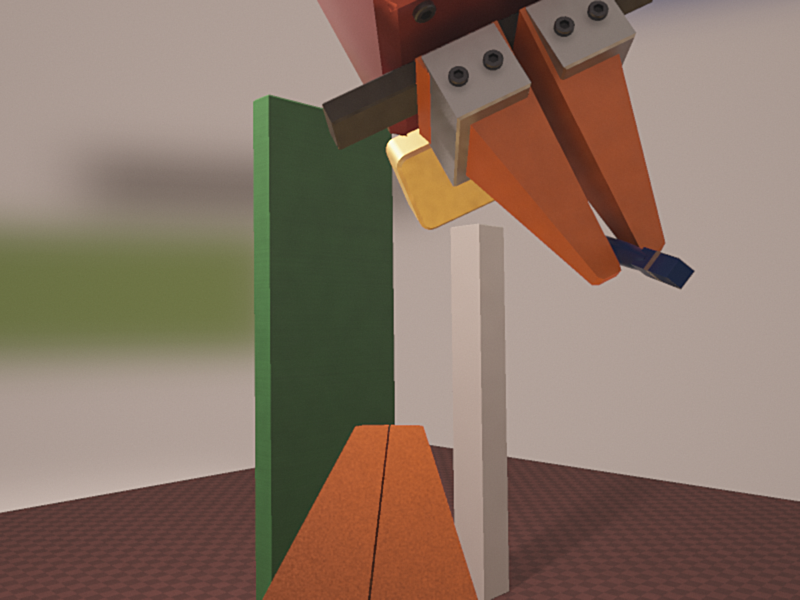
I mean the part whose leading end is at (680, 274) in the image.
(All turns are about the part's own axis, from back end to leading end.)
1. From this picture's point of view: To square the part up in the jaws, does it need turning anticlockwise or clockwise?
clockwise
